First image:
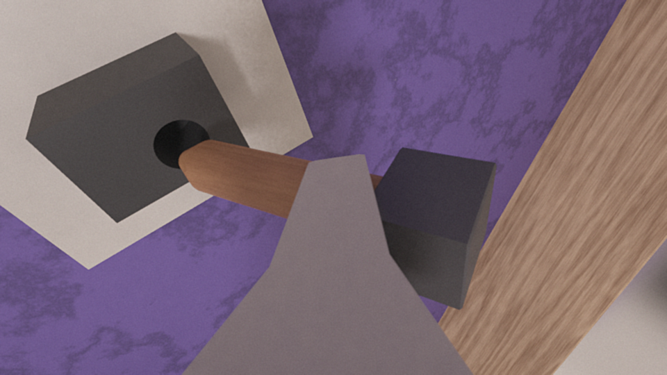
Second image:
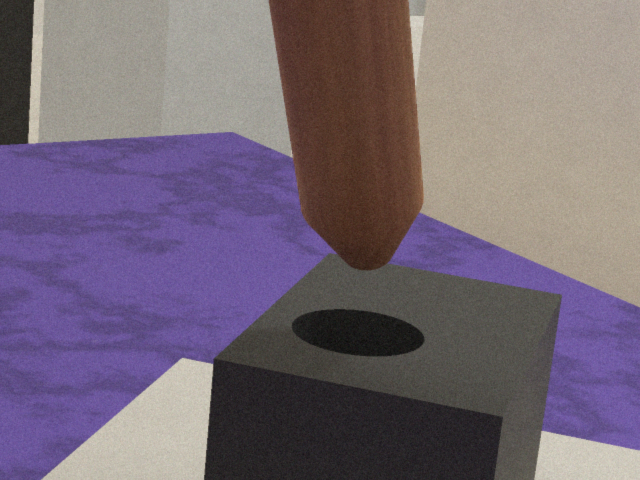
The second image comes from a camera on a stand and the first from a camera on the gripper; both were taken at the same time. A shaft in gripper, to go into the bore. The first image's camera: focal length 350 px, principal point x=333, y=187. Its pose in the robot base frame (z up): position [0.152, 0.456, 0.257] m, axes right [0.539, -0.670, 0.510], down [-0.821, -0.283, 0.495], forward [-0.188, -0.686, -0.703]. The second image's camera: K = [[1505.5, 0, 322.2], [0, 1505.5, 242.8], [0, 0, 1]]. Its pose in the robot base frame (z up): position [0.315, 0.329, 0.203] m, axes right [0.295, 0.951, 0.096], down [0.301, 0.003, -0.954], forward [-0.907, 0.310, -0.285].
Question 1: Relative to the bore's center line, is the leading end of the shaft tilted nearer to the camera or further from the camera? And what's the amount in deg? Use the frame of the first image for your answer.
Further, 1°
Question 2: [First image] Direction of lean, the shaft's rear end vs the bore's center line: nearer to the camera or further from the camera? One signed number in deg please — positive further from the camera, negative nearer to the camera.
-1
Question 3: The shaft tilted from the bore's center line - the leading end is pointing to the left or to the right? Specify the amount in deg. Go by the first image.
Left, 29°
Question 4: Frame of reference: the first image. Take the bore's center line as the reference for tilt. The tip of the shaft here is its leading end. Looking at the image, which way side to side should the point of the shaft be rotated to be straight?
Right
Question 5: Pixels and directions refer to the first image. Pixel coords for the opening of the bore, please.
x=183, y=145
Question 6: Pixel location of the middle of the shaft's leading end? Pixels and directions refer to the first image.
x=188, y=160
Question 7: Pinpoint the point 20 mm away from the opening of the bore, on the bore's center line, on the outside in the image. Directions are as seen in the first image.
x=194, y=168
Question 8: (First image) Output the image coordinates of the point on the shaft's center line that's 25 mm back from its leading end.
x=238, y=174
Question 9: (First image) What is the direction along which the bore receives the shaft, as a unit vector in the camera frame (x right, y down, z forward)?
[-0.51, -0.50, 0.70]
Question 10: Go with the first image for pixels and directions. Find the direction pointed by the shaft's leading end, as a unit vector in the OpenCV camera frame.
[-0.86, -0.21, 0.47]
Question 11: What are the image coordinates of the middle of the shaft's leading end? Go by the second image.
x=368, y=252
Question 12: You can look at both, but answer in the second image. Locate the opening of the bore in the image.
x=358, y=331
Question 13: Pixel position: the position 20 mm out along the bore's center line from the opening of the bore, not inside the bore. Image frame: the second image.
x=371, y=208
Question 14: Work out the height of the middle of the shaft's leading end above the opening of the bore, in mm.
13 mm
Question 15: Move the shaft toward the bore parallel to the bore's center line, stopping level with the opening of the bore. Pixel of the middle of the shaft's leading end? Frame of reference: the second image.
x=359, y=330
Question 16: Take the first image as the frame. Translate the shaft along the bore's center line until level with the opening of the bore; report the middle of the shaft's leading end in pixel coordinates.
x=181, y=146
